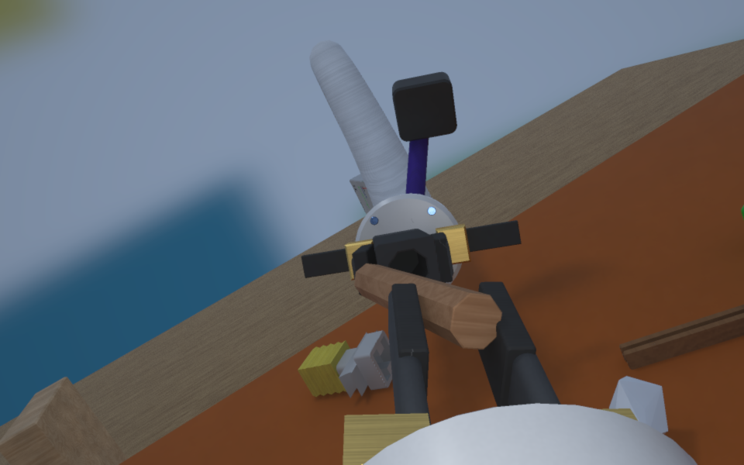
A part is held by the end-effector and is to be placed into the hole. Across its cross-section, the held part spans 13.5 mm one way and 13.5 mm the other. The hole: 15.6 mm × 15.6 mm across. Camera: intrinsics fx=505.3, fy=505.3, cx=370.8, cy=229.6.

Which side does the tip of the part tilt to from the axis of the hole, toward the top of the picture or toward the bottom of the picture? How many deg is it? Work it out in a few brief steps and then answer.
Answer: Tip at x=370, y=280
50 mm back along its center line: x=414, y=297
If it were straight, that would be at x=372, y=305
The difference has a component of 6.3 px toward the top of the picture
At about 3.08 px/mm, that's 6.3 / 3.08 = 2.0 mm
Its rear end leans asin(2.0 / 50) = 2° that way, so its tip points toward the bottom of the picture
So: 2° down
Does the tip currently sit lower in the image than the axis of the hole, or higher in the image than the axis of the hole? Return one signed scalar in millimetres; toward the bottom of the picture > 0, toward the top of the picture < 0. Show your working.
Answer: Tip at x=370, y=280, hole at x=409, y=269
Gap along the axis ≈ 4.2 mm
Pushed straight in, it lands at x=370, y=278
Its miss has a component of 9.2 px toward the bottom of the picture
Scale that way ≈ 2.33 px/mm
Offset = 9.2 / 2.33 = 3.9 mm
So: 3.9
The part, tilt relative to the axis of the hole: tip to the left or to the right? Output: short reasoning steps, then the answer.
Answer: Tip at x=370, y=280
50 mm back along its center line: x=414, y=297
If it were straight, that would be at x=372, y=305
The difference has a component of 42.1 px to the right
At about 3.11 px/mm, that's 42.1 / 3.11 = 13.5 mm
Its rear end leans asin(13.5 / 50) = 16° that way, so its tip points to the left
So: left
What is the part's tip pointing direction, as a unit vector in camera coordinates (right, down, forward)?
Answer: [-0.29, -0.02, 0.96]
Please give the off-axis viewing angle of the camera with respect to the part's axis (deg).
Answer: 18
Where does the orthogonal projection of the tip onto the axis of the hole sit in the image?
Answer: x=409, y=270
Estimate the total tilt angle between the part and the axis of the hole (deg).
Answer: 16
